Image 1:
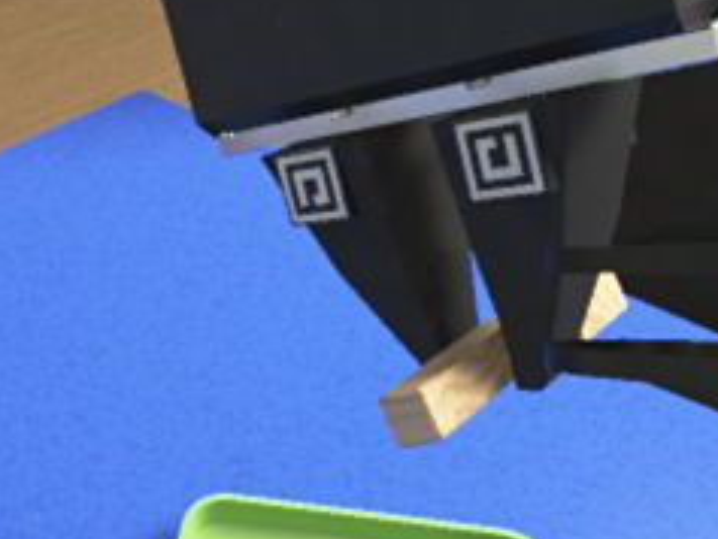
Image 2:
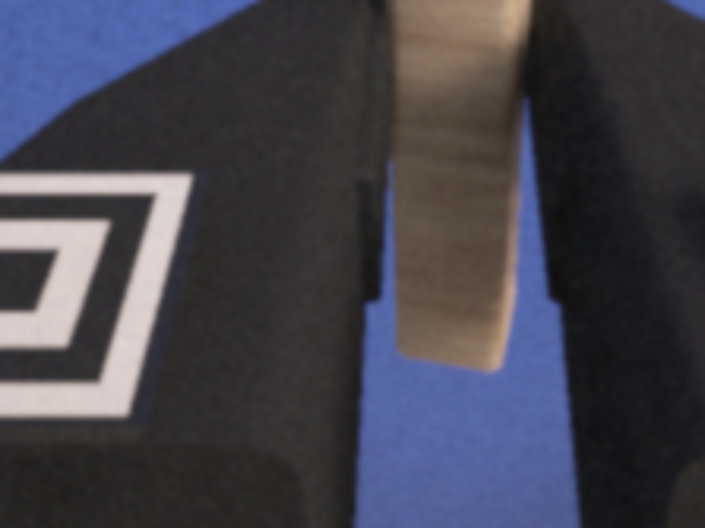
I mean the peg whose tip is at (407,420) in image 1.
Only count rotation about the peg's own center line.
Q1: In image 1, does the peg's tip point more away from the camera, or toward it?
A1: Toward
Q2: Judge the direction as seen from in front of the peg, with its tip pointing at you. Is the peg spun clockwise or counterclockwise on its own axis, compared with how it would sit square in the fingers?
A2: Counterclockwise
